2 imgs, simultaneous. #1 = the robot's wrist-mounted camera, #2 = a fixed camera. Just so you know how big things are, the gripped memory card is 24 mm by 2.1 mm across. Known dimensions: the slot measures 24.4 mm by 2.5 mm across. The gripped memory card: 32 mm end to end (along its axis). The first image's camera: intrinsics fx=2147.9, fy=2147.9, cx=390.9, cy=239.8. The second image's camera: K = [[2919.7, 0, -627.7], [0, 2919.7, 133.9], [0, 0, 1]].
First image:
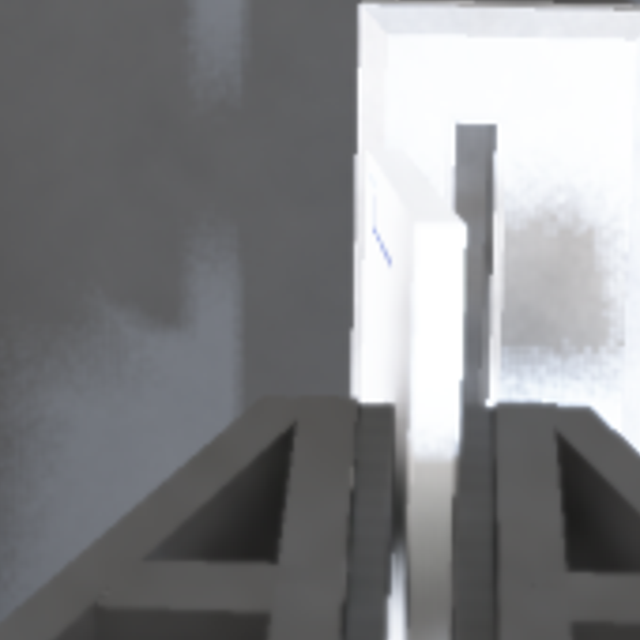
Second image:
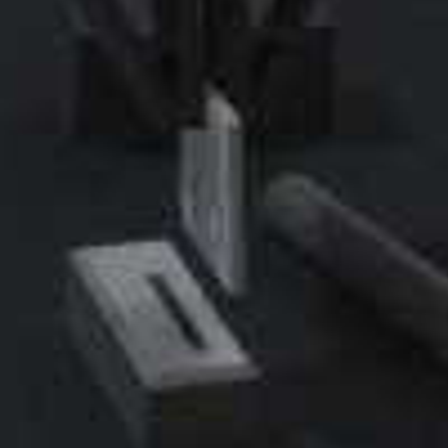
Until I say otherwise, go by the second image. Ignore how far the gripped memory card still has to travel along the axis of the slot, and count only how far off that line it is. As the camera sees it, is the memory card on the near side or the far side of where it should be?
the far side

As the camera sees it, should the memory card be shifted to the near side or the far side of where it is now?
the near side

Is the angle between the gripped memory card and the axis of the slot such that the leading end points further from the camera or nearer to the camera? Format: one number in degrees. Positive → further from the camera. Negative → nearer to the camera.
+1

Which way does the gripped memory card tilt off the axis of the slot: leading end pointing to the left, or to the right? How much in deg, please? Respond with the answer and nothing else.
right, 4°

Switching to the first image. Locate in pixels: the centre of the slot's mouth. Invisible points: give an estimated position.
(470, 322)

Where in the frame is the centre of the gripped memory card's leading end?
(380, 357)

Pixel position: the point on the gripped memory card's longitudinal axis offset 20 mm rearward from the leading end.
(409, 438)

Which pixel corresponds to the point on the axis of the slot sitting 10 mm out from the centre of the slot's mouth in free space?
(476, 353)

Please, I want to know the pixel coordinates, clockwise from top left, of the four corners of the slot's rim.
(456, 123), (497, 124), (485, 516), (445, 515)

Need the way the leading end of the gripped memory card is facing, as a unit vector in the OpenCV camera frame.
[-0.07, -0.14, 0.99]

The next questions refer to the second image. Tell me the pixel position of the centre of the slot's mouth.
(178, 311)

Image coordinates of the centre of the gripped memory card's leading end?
(212, 259)

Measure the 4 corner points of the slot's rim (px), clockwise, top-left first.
(148, 275), (162, 274), (210, 348), (195, 350)

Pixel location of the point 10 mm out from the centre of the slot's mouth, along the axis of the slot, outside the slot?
(181, 259)

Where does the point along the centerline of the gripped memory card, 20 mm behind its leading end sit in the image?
(210, 154)

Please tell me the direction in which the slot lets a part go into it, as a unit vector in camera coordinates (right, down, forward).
[0.07, 0.88, 0.46]

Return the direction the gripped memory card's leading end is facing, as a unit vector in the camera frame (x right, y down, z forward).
[0.15, 0.88, 0.46]

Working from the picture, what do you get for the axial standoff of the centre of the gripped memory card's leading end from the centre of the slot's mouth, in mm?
9 mm

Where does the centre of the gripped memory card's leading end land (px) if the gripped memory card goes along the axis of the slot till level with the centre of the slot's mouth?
(209, 306)

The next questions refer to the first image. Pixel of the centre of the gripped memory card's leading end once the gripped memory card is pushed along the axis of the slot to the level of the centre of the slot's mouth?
(381, 329)
